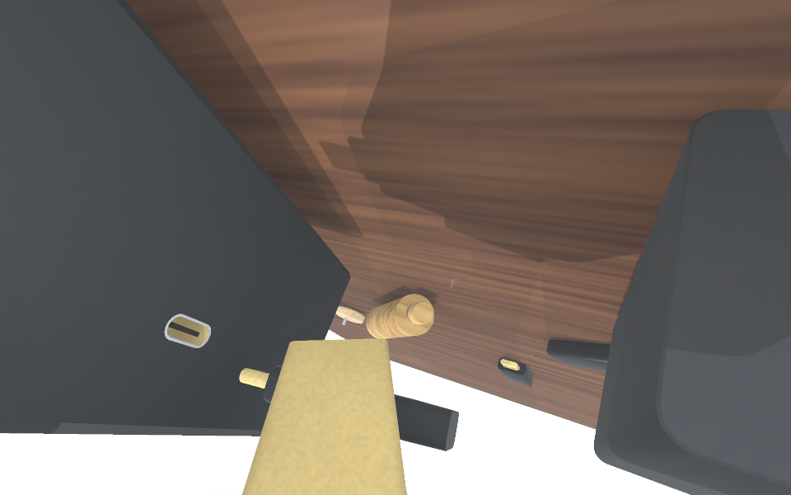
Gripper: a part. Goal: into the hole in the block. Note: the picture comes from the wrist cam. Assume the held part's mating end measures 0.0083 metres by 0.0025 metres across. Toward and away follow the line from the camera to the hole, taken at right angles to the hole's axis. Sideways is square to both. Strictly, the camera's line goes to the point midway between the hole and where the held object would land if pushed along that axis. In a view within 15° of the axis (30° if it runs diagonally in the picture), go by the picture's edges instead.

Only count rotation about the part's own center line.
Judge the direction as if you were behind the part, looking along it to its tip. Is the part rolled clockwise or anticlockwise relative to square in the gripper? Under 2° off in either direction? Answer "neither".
anticlockwise
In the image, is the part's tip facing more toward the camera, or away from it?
away
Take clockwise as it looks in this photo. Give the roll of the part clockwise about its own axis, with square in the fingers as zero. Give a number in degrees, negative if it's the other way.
-23
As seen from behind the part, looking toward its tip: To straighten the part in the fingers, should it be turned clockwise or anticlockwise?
clockwise
